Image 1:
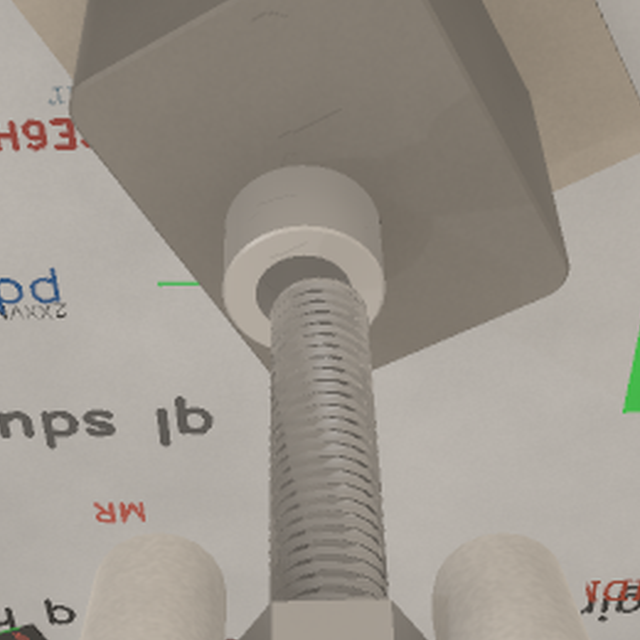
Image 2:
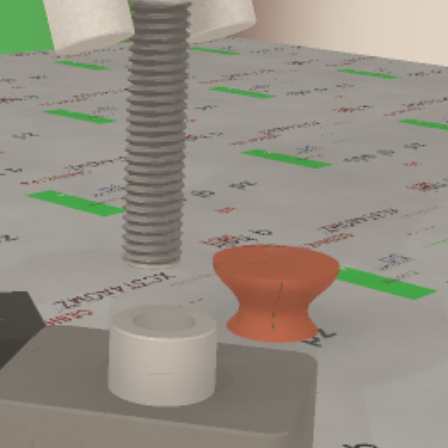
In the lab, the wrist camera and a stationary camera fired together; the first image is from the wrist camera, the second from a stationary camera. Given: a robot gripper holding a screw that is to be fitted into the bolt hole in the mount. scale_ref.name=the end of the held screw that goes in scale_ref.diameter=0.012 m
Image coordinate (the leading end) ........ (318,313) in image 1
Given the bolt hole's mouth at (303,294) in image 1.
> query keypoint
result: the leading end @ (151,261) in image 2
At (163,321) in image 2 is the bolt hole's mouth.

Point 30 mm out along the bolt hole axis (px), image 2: (169,168)
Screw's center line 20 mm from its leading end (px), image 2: (155,160)
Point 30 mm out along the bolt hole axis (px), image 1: (308,462)
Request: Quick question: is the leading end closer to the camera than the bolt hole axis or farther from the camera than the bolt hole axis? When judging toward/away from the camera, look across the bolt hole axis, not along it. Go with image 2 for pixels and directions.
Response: Farther
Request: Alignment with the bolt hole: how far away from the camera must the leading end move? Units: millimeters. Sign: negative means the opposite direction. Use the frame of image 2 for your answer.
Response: -4.8
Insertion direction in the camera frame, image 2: [-0.04, 0.98, 0.22]
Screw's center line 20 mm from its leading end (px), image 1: (323,431)
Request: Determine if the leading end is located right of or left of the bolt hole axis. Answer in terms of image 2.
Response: Left
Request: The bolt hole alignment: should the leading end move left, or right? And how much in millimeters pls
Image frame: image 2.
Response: 2.9 mm right
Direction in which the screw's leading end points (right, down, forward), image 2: [-0.04, 0.98, 0.22]
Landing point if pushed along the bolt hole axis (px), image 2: (149,312)
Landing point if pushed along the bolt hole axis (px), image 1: (316,260)
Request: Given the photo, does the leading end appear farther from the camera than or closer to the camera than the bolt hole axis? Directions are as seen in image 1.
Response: Closer
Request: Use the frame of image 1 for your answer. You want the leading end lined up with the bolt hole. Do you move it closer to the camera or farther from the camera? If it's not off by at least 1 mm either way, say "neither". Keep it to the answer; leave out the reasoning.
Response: Farther
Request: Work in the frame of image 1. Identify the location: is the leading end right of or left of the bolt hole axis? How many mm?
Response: 1.8 mm right
